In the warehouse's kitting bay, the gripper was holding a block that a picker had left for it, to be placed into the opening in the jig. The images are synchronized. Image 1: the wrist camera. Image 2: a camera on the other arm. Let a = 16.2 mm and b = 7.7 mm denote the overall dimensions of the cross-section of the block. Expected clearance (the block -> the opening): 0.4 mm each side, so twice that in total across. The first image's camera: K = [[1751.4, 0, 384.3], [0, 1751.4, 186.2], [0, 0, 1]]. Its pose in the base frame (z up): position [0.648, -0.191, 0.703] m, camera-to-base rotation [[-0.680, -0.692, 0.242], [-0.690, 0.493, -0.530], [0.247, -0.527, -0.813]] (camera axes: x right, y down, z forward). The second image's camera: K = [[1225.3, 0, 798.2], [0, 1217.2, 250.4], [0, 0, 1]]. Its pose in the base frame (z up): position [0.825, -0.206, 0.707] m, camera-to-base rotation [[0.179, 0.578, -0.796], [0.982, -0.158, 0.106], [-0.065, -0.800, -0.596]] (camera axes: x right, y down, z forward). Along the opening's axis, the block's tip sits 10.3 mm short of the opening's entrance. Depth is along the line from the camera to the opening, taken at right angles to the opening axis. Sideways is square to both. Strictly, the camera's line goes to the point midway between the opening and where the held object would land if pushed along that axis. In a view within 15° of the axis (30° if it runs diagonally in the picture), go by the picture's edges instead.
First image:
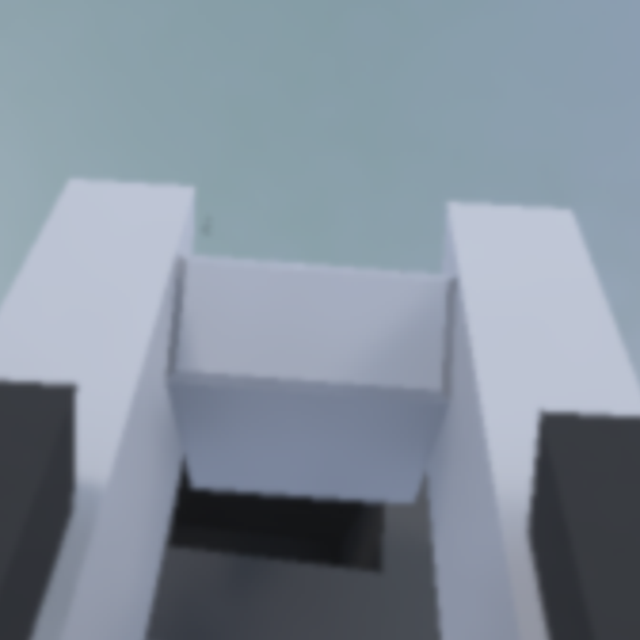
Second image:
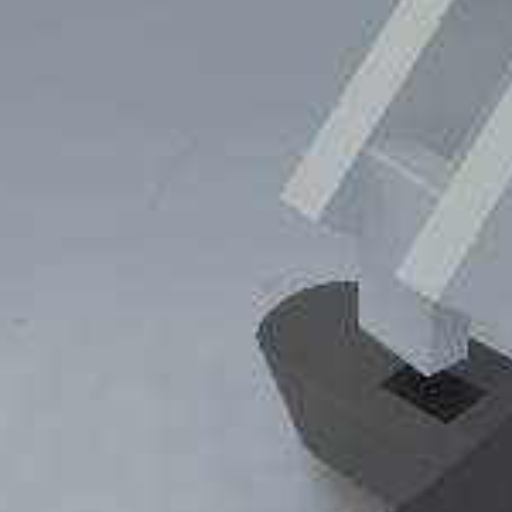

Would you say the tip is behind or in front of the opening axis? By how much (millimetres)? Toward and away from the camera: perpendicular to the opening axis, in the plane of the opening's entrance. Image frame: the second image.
0.4 mm in front

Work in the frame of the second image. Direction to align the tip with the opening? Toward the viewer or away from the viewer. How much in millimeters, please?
0.4 mm away

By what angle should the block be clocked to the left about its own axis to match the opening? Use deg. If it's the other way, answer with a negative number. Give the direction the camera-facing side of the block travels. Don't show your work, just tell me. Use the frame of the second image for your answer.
0.0

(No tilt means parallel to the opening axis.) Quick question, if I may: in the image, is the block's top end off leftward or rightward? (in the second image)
It is off 16.5° rightward.

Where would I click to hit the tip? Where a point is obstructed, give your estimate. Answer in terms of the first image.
(307, 445)

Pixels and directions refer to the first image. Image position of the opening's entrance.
(279, 509)

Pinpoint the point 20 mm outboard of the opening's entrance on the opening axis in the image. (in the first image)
(336, 401)

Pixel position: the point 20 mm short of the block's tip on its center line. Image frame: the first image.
(310, 380)

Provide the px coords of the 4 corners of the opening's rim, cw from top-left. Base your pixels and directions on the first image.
(177, 445), (385, 473), (382, 573), (167, 546)

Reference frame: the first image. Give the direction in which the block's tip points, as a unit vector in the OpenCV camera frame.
[-0.05, 0.35, 0.94]

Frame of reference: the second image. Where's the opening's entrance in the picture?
(432, 388)

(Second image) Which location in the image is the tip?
(411, 343)

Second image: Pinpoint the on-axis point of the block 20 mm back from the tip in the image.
(419, 238)

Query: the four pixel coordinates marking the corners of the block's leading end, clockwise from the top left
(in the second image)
(363, 328), (396, 313), (460, 359), (427, 376)

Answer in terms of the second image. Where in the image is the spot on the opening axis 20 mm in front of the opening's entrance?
(400, 292)

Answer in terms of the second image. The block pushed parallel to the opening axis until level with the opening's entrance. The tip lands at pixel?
(428, 391)

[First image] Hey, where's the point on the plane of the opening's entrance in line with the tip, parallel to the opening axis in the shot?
(280, 498)
